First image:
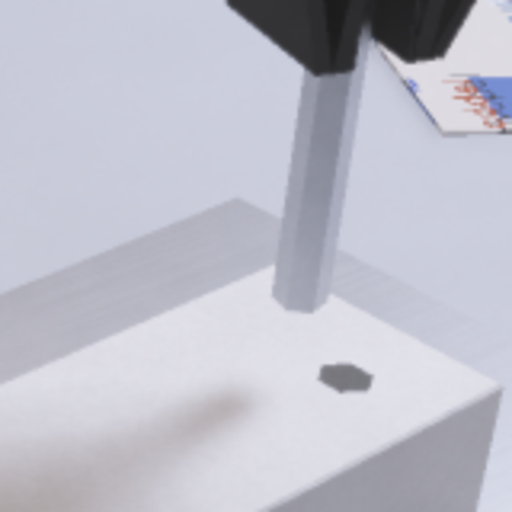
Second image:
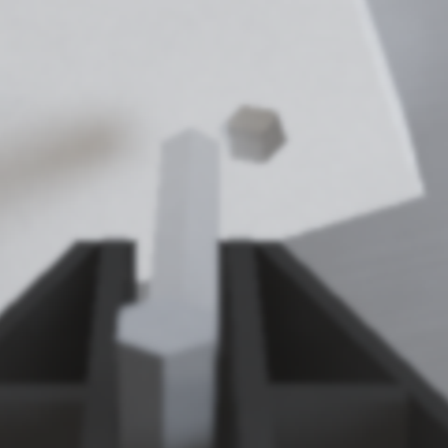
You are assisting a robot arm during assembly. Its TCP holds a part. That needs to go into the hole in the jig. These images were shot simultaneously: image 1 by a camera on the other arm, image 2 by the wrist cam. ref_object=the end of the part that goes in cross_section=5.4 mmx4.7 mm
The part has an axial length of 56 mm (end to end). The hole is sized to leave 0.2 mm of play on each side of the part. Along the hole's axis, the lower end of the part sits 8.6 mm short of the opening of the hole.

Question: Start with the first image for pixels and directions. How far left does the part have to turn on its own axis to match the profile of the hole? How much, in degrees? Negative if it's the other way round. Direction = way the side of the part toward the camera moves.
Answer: -19

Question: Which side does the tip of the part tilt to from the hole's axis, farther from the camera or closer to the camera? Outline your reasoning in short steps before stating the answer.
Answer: If it were straight, the part would be seen about 60° from end-on
It's seen about 57° from end-on
Its back end leans 60 - 57 = 3° closer to the camera, so its tip points farther from the camera
Answer: farther
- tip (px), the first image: (299, 301)
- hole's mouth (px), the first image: (345, 377)
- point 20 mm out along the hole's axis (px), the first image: (376, 200)
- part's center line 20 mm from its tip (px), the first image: (326, 120)
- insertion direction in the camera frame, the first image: [-0.02, 0.85, 0.53]
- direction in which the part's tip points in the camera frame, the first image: [0.00, 0.82, 0.57]
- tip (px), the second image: (191, 155)
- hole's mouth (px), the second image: (253, 134)
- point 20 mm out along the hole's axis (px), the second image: (263, 248)
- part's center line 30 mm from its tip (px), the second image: (180, 370)
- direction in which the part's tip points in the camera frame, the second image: [0.03, -0.41, 0.91]
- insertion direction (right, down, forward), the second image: [0.00, -0.37, 0.93]
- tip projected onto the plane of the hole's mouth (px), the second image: (190, 110)
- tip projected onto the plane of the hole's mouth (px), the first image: (287, 375)
